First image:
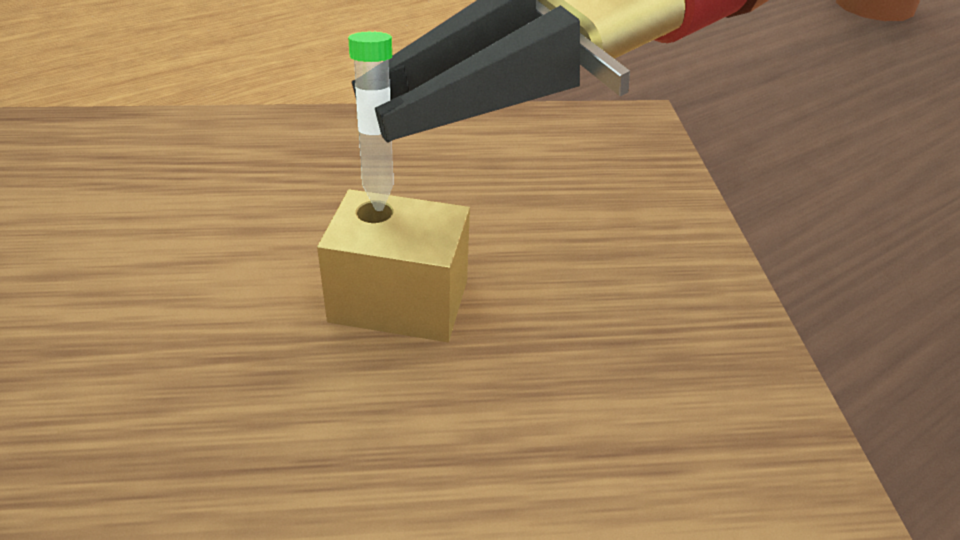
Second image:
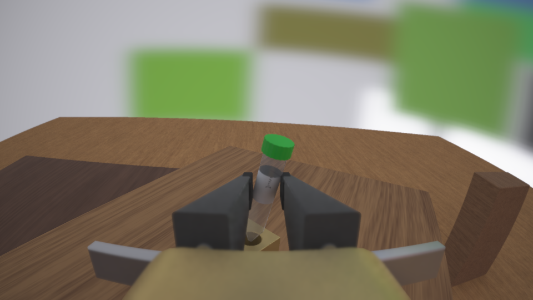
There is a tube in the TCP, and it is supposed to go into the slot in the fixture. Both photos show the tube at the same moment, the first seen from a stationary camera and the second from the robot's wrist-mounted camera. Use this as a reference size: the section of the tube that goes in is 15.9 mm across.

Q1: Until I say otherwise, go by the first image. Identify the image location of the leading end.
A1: (379, 209)
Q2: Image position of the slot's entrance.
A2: (374, 211)
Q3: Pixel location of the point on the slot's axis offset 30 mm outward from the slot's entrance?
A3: (371, 162)
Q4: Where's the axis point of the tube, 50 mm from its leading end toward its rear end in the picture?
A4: (374, 116)
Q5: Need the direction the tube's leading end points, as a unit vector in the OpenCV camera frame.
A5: [-0.02, 0.86, 0.51]
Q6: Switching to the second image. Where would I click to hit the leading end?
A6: (250, 239)
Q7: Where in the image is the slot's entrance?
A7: (250, 238)
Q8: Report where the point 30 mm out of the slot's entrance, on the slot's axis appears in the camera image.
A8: (252, 207)
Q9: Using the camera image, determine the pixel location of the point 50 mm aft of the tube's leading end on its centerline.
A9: (265, 189)
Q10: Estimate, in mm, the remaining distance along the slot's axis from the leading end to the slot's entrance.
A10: 0.5 mm
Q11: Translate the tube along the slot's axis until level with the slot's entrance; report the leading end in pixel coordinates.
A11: (250, 240)
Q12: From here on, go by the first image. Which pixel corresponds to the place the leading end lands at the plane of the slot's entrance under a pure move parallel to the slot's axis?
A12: (379, 210)
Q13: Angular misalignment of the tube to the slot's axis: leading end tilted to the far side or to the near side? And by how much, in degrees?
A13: Near side, 11°
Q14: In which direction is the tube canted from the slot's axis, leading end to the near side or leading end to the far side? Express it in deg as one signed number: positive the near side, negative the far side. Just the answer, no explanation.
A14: 11
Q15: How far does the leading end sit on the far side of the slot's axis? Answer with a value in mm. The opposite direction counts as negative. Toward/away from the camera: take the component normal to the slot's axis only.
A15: 1.0
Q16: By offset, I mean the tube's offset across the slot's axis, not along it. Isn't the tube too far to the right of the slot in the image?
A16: Yes
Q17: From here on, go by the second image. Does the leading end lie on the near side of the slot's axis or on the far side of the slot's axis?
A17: Near side
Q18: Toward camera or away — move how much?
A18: 2.7 mm away from the camera.
